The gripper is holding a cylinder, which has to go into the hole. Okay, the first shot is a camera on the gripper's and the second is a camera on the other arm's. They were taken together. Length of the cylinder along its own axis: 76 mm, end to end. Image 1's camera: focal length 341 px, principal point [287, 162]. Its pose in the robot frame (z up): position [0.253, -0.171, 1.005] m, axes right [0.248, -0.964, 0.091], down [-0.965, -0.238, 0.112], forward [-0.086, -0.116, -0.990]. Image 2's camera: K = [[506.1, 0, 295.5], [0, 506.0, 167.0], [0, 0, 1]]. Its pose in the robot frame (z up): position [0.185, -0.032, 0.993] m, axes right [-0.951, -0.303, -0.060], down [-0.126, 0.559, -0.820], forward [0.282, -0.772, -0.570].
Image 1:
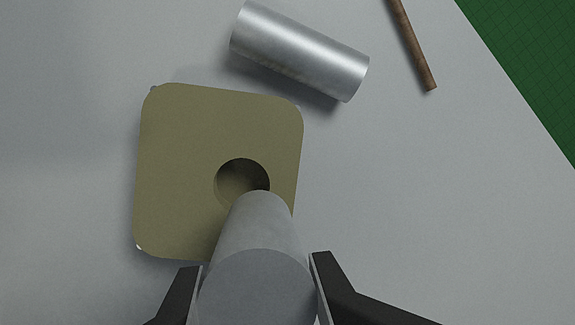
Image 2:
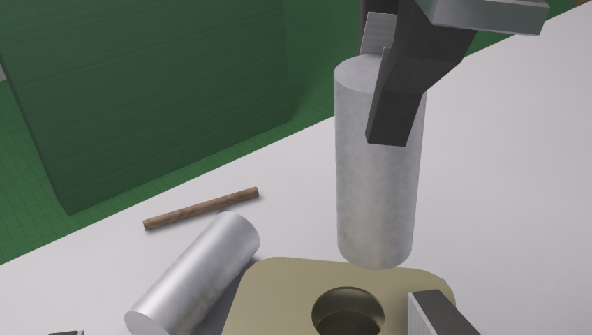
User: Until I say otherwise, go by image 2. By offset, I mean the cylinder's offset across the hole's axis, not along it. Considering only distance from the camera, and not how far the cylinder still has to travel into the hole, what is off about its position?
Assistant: It is too far from the camera
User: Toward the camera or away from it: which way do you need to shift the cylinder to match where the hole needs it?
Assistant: Toward
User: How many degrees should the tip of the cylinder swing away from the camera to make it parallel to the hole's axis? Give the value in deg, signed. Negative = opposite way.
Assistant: -1
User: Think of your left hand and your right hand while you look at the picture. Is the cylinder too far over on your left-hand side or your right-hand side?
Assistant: It's too far over on the right-hand side.
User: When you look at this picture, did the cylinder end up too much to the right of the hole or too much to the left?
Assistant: right
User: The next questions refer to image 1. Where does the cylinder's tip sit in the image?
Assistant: [259, 221]
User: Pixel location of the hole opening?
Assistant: [241, 185]
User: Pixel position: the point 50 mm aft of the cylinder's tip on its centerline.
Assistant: [258, 264]
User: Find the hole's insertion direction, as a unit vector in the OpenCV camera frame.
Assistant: [-0.09, -0.11, 0.99]
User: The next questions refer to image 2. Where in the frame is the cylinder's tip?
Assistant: [374, 242]
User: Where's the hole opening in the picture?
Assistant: [347, 314]
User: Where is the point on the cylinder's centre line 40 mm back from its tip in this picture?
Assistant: [377, 162]
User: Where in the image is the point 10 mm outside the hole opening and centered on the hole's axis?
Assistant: [347, 298]
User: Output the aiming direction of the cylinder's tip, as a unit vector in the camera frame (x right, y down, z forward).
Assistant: [0.06, 0.81, 0.58]
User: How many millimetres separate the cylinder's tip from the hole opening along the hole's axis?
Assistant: 33.1 mm
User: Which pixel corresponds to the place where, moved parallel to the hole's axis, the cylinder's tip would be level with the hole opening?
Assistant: [372, 297]
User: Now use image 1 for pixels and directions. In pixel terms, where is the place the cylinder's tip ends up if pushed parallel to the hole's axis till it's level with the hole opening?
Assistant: [258, 204]
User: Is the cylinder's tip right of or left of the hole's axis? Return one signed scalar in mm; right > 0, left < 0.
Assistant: 9.4
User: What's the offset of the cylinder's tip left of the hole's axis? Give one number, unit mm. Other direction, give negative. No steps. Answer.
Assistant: -9.4
